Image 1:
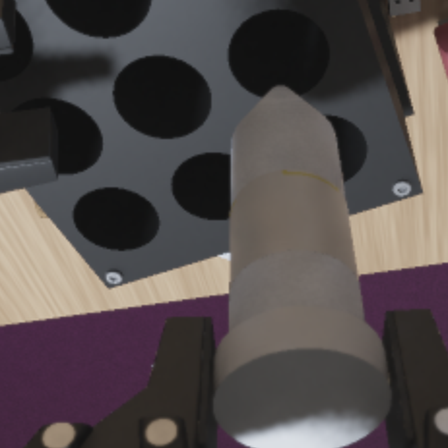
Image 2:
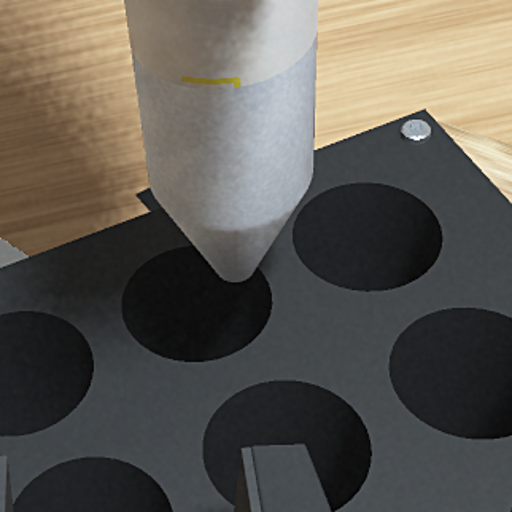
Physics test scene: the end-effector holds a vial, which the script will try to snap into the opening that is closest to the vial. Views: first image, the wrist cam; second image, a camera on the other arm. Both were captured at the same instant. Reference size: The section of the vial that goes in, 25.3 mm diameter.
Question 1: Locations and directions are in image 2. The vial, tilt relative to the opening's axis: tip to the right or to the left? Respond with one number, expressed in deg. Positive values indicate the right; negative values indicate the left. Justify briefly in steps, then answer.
Tip at (235, 268)
30 mm back along its center line: (228, 132)
If it were straight, that would be at (232, 133)
The difference has a component of 4.6 px to the left
At about 6.77 px/mm, that's 4.6 / 6.77 = 0.7 mm
Its tail end leans asin(0.7 / 30) = 1° that way, so its tip points to the right
Final answer: 1
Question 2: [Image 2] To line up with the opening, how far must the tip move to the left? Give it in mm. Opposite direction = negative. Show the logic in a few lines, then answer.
Tip at (235, 268), opening at (196, 301)
Gap along the axis ≈ 7.7 mm
Pushed straight in, it lands at (236, 297)
Its miss has a component of 40.0 px to the right
Scale that way ≈ 5.69 px/mm
Offset = 40.0 / 5.69 = 7.0 mm
Final answer: 7.0
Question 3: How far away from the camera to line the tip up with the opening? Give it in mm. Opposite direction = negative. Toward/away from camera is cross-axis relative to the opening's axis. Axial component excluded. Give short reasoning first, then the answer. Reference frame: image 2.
Image 2: tip at (235, 268), opening at (196, 301)
Image 1: tip at (280, 96), opening at (278, 56)
Let g be the gap along the axis, d the offset away from image 2's camera, and s the offset to the right in image 2
s ≈ 7.0 mm
In image 2 it looks 5.1 mm out along the axis: 0.64 g + 0.77 d - 0.02 s = 5.1
In image 1 it looks -0.1 mm across the axis (right is positive): 1.0 d - 0.08 s = -0.1
Solving: g = 7.6 mm, d = 0.5 mm
Final answer: -0.5
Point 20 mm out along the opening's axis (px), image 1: (281, 99)
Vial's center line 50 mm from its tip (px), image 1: (289, 221)
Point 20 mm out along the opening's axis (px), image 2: (191, 222)
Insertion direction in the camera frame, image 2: [0.10, 0.58, 0.81]
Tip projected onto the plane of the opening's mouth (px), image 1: (279, 80)
